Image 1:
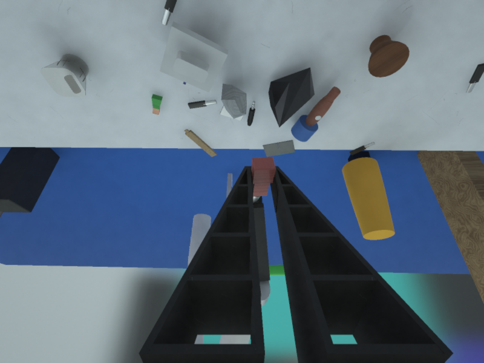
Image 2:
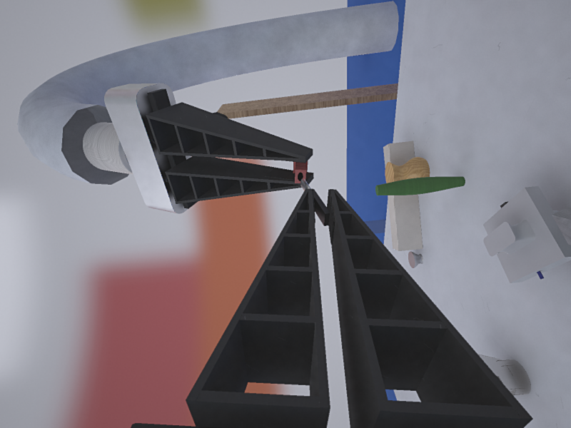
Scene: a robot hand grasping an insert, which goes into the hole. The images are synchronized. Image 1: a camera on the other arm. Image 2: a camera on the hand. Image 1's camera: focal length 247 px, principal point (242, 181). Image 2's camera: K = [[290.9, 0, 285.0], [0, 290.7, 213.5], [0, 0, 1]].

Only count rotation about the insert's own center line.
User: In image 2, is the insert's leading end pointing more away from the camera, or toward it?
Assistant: Away
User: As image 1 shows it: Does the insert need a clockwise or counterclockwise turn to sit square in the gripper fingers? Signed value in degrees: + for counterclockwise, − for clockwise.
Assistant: -0.3
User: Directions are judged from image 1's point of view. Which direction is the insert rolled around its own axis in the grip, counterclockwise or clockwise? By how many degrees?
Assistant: 0.3° counterclockwise
